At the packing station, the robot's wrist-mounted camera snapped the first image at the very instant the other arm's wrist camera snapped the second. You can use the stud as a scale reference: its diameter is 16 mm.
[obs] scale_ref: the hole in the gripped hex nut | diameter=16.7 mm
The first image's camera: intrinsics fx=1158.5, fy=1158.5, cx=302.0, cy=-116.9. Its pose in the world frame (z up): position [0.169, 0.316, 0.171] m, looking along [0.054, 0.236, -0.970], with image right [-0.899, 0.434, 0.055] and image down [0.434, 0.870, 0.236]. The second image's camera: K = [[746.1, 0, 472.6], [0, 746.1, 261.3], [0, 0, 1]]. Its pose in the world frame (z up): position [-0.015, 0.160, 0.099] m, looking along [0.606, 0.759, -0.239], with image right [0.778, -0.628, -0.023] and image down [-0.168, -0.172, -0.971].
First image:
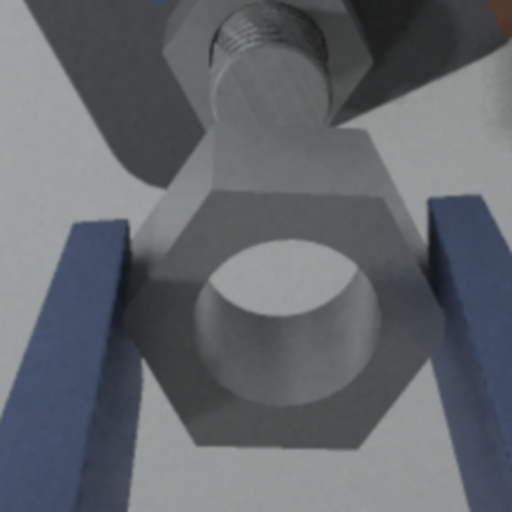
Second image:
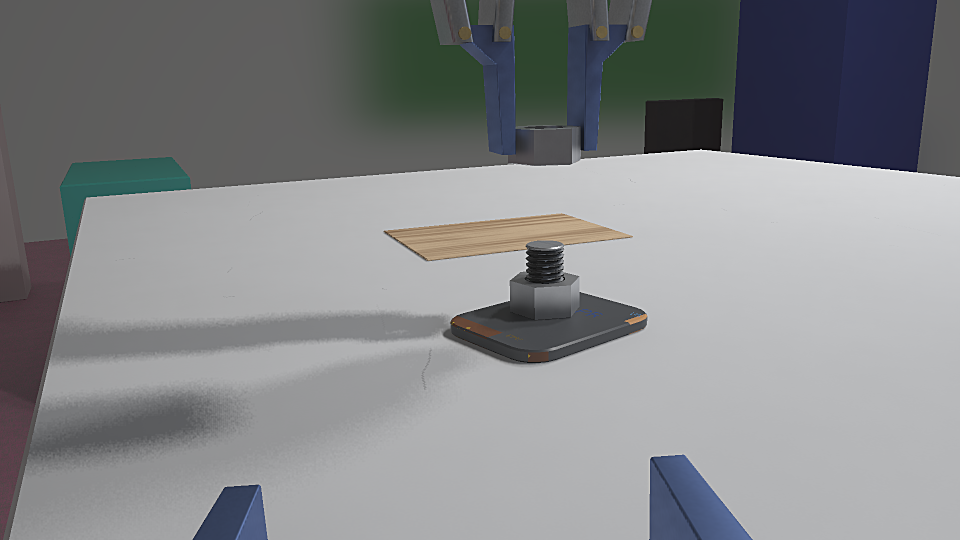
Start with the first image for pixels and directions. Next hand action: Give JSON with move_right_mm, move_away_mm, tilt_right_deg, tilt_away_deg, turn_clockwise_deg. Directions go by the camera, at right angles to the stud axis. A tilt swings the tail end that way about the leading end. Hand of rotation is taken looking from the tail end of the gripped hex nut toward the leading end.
{"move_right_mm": 0.0, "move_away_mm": -0.2, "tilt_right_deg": 0, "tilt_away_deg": 0, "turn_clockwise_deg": 0}
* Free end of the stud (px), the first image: (271, 100)
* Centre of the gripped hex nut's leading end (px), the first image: (281, 242)
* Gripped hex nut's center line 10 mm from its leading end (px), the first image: (285, 300)
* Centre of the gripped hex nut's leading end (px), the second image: (544, 162)
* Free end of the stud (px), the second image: (544, 244)
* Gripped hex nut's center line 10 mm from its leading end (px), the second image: (544, 136)
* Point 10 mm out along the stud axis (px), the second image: (544, 219)
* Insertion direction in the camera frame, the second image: [0.02, 0.97, 0.24]
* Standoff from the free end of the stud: 33.3 mm
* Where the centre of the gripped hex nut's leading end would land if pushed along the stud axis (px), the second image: (544, 243)
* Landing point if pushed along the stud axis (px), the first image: (271, 102)
